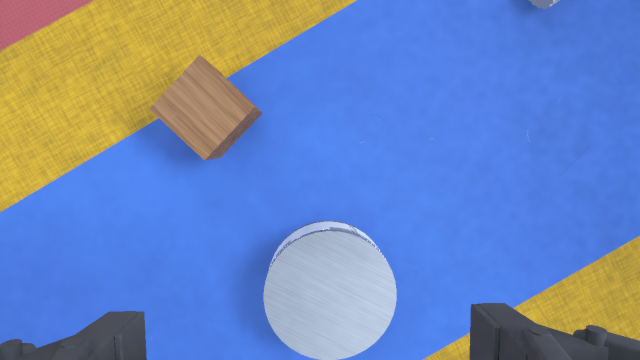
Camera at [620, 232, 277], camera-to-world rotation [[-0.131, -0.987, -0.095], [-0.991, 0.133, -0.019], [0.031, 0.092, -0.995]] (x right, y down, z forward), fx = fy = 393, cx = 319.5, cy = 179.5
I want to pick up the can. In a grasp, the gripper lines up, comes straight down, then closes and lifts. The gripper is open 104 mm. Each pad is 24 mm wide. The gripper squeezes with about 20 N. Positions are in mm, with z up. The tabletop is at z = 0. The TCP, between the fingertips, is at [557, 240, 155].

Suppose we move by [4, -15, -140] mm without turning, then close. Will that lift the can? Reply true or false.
false

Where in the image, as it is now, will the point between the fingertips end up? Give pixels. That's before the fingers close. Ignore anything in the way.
[329, 229]

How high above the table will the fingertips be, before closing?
16 mm

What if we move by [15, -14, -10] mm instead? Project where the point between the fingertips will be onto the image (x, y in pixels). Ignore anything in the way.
[345, 280]
